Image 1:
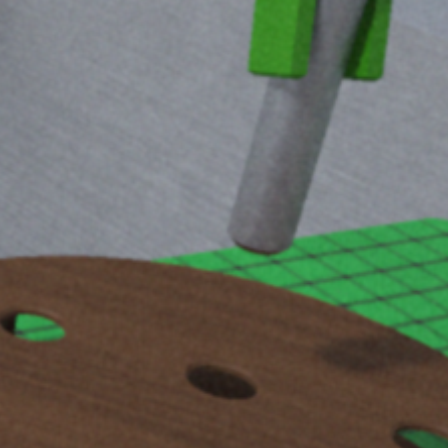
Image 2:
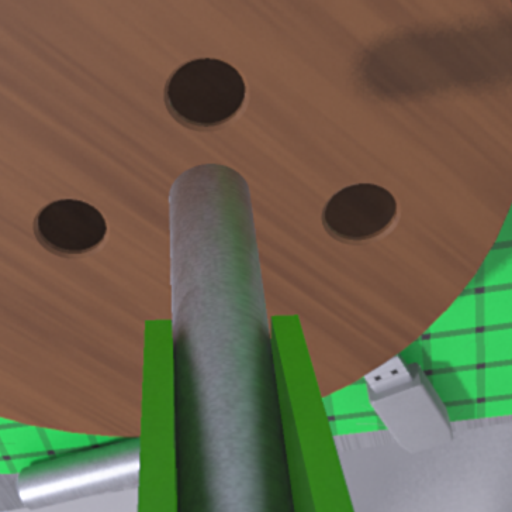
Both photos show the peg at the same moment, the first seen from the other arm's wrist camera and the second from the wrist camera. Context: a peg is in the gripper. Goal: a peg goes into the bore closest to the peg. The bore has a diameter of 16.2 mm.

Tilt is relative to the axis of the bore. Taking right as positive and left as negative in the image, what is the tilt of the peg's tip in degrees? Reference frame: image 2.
-2°
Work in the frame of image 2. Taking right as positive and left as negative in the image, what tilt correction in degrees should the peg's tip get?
2°
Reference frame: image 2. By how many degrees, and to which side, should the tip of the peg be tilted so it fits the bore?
2° to the right
